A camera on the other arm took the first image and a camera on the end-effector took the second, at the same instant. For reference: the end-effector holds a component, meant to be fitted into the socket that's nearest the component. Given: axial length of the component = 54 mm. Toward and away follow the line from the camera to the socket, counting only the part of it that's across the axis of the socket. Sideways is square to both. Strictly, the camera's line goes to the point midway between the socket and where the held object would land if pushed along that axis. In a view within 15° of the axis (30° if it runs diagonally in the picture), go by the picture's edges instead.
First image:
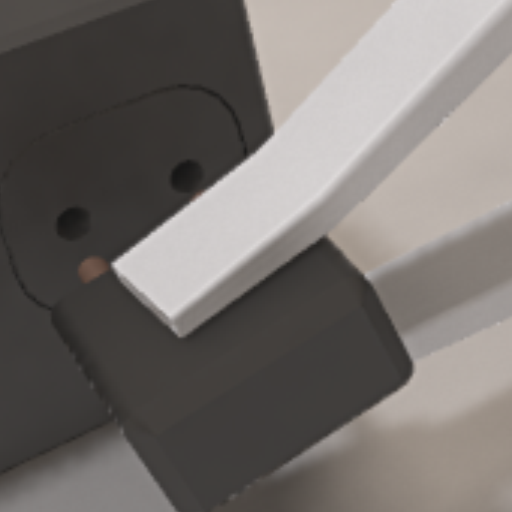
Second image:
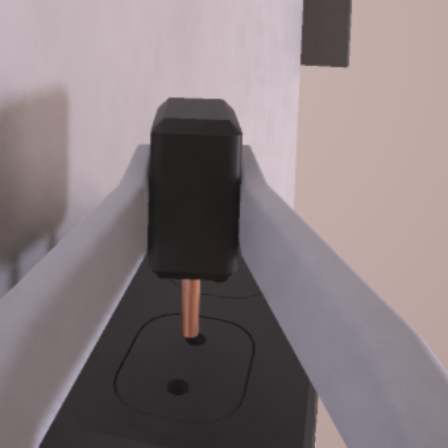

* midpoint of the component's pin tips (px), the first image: [148, 234]
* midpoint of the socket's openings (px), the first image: [131, 199]
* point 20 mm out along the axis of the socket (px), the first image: [189, 249]
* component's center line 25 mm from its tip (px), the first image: [206, 309]
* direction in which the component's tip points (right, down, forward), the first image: [-0.56, -0.43, 0.71]
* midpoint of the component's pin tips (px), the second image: [189, 315]
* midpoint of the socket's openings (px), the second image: [187, 361]
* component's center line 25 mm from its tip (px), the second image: [192, 220]
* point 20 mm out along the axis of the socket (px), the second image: [187, 290]
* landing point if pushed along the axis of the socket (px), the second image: [189, 355]
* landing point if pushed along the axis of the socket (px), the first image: [115, 206]
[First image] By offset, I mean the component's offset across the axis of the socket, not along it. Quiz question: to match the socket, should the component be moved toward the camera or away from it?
Away from it
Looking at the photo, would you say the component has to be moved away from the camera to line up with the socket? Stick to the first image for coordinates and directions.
Yes
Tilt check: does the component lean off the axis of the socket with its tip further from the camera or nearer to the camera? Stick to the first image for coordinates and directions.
further
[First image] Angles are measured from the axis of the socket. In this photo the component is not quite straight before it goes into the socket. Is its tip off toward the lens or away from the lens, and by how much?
Away from the lens, 3°
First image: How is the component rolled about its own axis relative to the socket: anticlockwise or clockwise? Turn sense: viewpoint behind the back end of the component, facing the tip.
anticlockwise
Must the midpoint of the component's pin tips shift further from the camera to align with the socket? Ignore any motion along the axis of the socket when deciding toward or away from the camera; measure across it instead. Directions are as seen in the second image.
no
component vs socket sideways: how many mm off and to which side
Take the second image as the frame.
1 mm, right
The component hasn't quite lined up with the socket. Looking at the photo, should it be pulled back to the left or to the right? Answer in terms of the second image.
It should be pulled back to the left.
